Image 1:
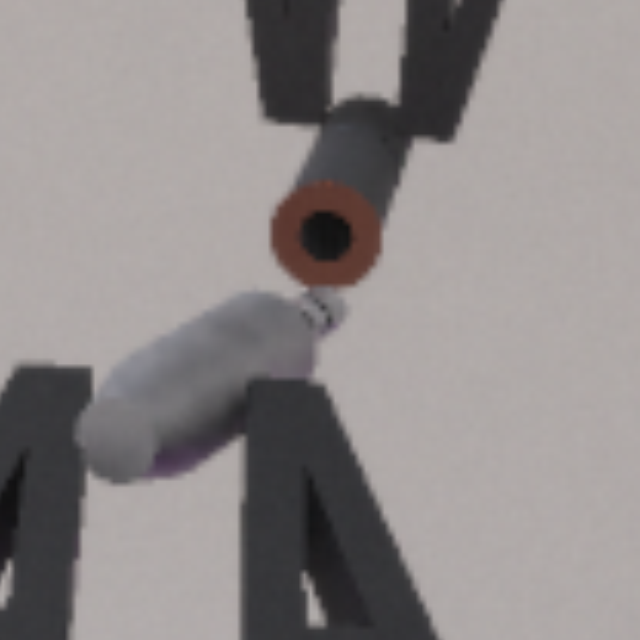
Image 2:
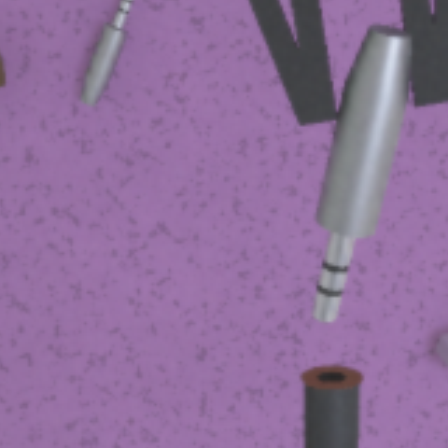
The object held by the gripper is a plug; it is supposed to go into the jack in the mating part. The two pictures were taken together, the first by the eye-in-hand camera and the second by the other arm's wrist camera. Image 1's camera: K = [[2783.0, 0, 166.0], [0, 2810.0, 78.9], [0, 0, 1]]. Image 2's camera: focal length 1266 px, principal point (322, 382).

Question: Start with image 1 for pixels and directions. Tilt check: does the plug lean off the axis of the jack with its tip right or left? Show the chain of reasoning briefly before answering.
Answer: Tip at (326, 307)
30 mm back along its center line: (173, 404)
If it were straight, that would be at (262, 474)
The difference has a component of 108.3 px left
At about 15.99 px/mm, that's 108.3 / 15.99 = 6.8 mm
Its tail end leans asin(6.8 / 30) = 13° that way, so its tip points right
Answer: right
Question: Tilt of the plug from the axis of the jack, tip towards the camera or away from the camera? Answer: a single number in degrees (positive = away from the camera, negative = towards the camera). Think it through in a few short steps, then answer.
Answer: Tip at (326, 307)
30 mm back along its center line: (173, 404)
If it were straight, that would be at (262, 474)
The difference has a component of 24.9 px towards the camera
At about 14.66 px/mm, that's 24.9 / 14.66 = 1.7 mm
Its tail end leans asin(1.7 / 30) = 3° that way, so its tip points away from the camera
Answer: 3
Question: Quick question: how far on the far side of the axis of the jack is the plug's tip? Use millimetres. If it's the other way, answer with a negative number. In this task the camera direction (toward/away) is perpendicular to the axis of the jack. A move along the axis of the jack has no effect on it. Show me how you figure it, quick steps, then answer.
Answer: Image 1: tip at (326, 307), jack at (325, 236)
Image 2: tip at (323, 318), jack at (331, 377)
Let g be the gap along the axis, d the offset away from image 1's camera, and s the offset to the right in image 1
s ≈ 2.0 mm
In image 1 it looks 4.7 mm out along the axis: 0.35 g + 0.94 d - 0.01 s = 4.7
In image 2 it looks 7.9 mm out along the axis: 0.93 g + 0.36 d + 0.11 s = 7.9
Solving: g = 7.4 mm, d = 2.3 mm
Answer: 2.3
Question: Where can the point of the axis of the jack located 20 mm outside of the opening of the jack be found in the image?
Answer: (286, 331)
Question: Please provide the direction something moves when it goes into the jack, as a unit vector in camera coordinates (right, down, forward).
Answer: [0.19, -0.27, 0.94]
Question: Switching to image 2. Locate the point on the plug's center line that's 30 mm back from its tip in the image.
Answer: (372, 106)
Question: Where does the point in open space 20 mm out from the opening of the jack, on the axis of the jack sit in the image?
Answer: (333, 234)
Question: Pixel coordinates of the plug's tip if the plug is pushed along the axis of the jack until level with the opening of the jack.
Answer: (322, 369)
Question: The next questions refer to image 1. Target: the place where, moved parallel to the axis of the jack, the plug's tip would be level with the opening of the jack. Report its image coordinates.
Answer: (339, 273)
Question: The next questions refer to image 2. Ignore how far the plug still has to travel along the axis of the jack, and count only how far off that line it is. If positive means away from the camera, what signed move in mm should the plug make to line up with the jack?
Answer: -2.8 mm
